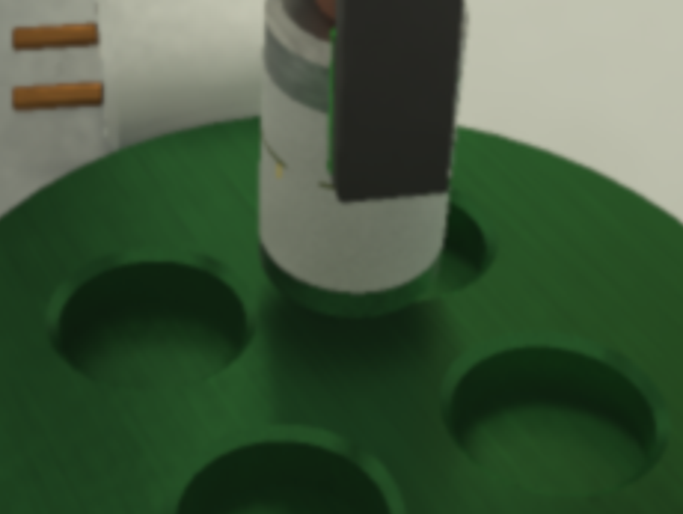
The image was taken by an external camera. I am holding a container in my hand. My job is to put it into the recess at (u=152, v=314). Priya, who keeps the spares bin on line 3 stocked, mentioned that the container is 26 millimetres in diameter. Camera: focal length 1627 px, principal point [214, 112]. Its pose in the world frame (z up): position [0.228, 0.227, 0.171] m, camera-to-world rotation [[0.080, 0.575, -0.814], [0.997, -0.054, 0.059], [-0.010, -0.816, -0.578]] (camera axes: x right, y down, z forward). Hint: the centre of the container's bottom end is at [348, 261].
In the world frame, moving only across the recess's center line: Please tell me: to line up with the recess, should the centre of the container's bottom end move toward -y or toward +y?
-y

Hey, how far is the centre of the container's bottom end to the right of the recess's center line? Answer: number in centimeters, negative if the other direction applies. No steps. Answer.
2.8

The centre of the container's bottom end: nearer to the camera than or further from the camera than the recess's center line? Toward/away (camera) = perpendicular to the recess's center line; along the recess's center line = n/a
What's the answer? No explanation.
further

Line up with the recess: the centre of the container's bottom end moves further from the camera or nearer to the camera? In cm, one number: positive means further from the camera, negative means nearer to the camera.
-0.6

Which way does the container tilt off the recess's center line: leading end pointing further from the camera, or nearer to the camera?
further

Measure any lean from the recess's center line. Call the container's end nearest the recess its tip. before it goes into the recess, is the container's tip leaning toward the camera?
no

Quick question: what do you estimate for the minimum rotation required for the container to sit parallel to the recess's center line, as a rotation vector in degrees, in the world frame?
[0, -4, 0]

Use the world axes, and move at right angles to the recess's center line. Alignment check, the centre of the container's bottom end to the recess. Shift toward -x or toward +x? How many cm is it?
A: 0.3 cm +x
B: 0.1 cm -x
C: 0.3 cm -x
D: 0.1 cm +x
A

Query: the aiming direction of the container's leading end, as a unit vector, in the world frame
[-0.07, 0.00, -1.00]
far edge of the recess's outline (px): [156, 253]
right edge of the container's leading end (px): [424, 262]
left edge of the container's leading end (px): [272, 260]
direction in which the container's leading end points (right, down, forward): [0.00, 0.78, 0.63]
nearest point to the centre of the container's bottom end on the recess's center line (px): [151, 288]
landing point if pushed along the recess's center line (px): [347, 287]
